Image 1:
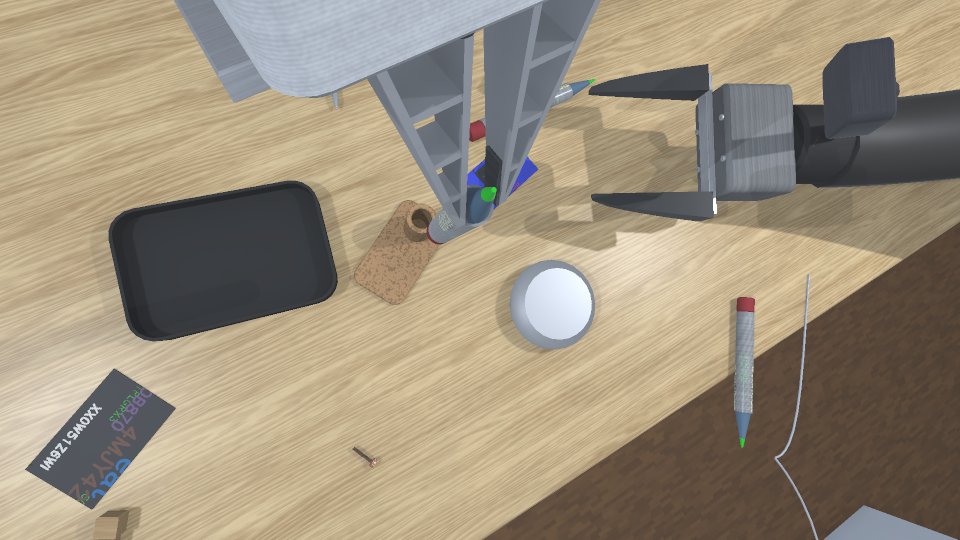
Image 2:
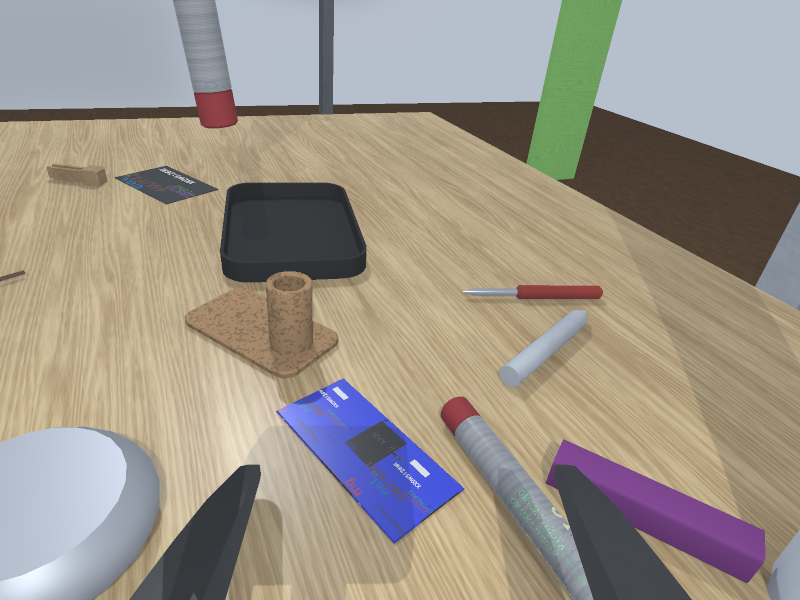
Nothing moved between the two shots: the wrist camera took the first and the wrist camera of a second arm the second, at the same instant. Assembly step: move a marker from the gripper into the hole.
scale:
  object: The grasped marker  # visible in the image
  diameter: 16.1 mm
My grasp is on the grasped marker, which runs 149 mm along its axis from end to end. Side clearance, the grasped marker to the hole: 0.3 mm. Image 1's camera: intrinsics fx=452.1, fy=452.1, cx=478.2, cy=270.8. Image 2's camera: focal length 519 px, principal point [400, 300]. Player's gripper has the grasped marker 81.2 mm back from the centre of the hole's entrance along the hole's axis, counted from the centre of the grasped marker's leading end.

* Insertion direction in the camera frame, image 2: [-0.08, 0.84, 0.54]
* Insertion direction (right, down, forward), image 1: [-0.22, 0.12, 0.97]
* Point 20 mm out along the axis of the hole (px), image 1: [424, 212]

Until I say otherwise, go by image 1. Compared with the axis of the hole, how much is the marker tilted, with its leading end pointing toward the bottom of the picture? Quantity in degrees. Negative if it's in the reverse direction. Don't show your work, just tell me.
-7

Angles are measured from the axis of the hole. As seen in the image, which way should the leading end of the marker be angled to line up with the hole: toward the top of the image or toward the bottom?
bottom
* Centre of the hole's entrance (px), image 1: [421, 218]
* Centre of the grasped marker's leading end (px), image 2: [220, 124]
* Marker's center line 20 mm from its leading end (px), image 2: [210, 76]
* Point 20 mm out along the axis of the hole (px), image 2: [287, 249]
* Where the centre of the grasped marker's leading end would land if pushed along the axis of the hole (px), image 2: [235, 280]

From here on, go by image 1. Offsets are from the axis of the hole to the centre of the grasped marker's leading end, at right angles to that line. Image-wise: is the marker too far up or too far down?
Too far down

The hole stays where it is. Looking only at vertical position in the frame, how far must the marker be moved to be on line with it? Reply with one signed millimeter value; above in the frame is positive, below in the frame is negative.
+27.7 mm

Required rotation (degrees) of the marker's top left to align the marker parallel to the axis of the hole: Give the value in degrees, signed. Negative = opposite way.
-1

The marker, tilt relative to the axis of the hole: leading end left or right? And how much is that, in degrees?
Right, 1°
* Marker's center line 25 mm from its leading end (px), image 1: [444, 228]
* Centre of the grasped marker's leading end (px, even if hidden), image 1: [439, 231]
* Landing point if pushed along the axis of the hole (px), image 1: [425, 252]
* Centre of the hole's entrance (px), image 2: [289, 282]
